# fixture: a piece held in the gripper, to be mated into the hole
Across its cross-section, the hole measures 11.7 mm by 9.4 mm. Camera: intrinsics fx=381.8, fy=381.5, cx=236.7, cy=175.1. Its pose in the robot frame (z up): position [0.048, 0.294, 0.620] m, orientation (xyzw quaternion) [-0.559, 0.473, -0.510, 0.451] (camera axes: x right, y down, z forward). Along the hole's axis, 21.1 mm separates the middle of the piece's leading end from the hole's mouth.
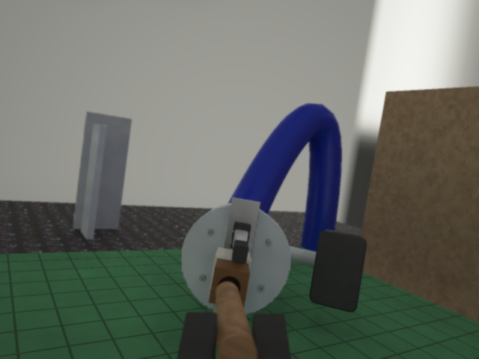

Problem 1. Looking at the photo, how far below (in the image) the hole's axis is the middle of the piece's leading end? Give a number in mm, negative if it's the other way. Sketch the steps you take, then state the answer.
Tip at (227,293), hole at (229,287)
Gap along the axis ≈ 21.1 mm
Pushed straight in, it lands at (228,282)
Its miss has a component of 5.4 px up in the image
Scale that way ≈ 1.97 px/mm
Offset = 5.4 / 1.97 = 2.7 mm
Final answer: -2.7
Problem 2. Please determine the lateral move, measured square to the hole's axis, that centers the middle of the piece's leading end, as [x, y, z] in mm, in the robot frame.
[-0.3, -1.0, -2.6]
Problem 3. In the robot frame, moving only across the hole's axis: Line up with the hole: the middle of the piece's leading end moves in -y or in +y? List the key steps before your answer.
Move right ≈ 0.6 mm, along [0.03, -0.99, 0.14]
Move down in the image ≈ 2.7 mm, along [-0.11, -0.15, -0.98]
y: 0.6 × -0.99 + 2.7 × -0.15 = -1.0 mm
Final answer: -y
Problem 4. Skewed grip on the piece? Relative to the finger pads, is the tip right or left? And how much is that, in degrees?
left, 4°
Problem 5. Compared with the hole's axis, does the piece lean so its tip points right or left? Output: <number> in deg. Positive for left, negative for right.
4
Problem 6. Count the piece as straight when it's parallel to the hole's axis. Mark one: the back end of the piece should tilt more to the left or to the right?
left
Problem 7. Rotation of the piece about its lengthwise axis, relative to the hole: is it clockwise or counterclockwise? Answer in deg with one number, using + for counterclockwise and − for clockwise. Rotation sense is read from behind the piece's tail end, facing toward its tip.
-20
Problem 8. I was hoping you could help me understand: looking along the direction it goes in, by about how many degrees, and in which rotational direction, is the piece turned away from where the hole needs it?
20° clockwise
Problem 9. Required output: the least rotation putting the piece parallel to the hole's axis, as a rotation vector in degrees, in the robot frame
[0, -3, -3]
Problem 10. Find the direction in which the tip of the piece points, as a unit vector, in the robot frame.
[0.98, 0.07, -0.16]
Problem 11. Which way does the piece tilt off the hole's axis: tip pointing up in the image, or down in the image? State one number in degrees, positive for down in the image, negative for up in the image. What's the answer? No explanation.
2
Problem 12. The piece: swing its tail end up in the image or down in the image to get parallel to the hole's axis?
down
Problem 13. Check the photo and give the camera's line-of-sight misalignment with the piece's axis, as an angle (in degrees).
13°
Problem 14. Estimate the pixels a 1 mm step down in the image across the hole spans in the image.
2.0
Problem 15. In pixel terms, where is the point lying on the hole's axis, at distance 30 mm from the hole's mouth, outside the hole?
(227,305)
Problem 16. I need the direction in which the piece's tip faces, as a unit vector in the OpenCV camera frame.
[-0.06, 0.08, 0.99]
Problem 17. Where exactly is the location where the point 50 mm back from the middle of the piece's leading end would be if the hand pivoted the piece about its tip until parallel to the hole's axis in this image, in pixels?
(222,333)
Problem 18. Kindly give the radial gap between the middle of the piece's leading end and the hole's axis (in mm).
2.8 mm
